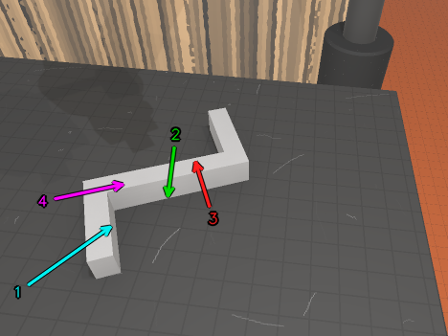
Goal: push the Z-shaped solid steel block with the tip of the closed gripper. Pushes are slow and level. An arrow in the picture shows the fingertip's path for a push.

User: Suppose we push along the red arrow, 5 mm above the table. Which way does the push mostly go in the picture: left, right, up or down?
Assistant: up

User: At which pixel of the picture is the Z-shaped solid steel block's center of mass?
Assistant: (170, 180)

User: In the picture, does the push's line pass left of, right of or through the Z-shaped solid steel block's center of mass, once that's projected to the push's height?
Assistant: Right of it

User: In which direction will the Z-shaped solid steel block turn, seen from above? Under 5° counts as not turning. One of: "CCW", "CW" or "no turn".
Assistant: CCW
